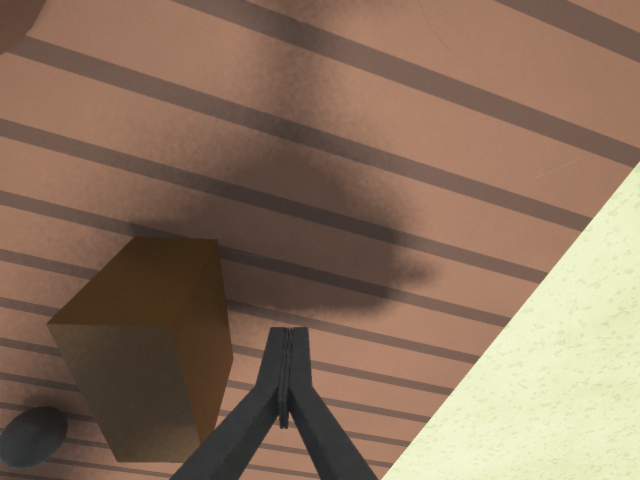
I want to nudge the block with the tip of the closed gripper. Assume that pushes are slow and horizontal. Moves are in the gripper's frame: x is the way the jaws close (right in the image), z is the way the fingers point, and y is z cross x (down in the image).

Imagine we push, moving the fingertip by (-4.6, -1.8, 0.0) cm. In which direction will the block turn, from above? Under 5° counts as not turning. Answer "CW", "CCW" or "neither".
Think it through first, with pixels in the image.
The push goes from (289, 340) to (174, 308).
In the image, it goes mostly left.
The center of mass is at (169, 347). Projected to the push's height, it's at (171, 341).
The push's line passes above the center of mass.
Pushing left, above the center of mass, turns it counterclockwise.
Answer: CCW
